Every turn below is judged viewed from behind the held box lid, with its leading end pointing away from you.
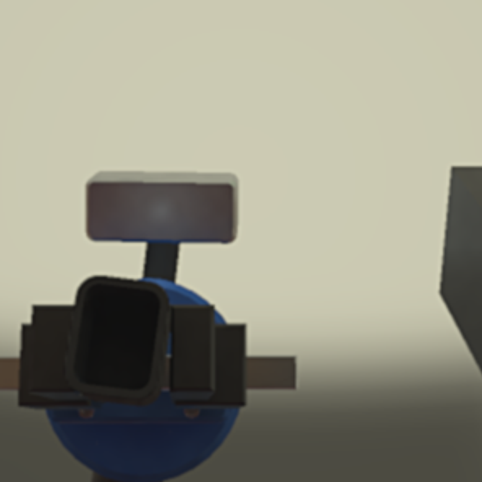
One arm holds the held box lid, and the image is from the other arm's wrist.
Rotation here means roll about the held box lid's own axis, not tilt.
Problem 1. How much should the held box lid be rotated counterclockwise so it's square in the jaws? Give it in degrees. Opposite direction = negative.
-7
